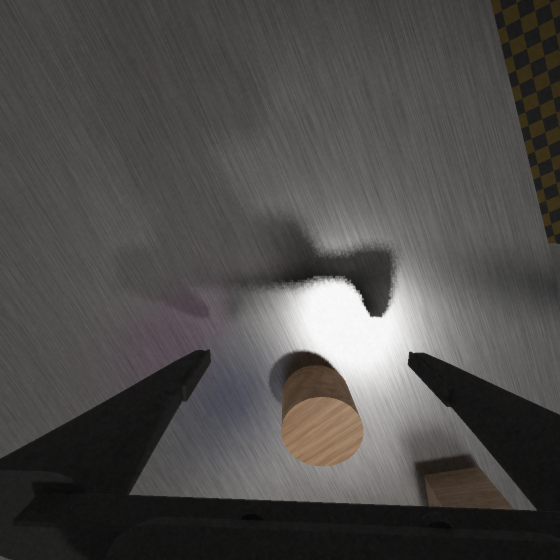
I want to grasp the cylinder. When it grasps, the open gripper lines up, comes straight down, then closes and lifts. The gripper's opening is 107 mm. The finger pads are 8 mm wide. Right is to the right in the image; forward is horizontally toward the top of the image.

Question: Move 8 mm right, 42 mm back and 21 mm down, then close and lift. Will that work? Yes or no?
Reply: Yes

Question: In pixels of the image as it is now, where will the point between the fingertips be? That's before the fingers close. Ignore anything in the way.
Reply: [315, 397]

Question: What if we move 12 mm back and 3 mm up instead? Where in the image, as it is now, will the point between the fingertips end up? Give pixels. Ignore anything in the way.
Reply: [307, 378]

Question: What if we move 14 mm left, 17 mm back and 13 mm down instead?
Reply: [282, 370]

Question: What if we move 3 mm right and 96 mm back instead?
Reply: [309, 496]

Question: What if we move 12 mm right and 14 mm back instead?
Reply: [329, 379]

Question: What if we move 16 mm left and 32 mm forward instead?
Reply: [277, 299]

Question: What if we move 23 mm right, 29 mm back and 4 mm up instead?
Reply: [348, 410]
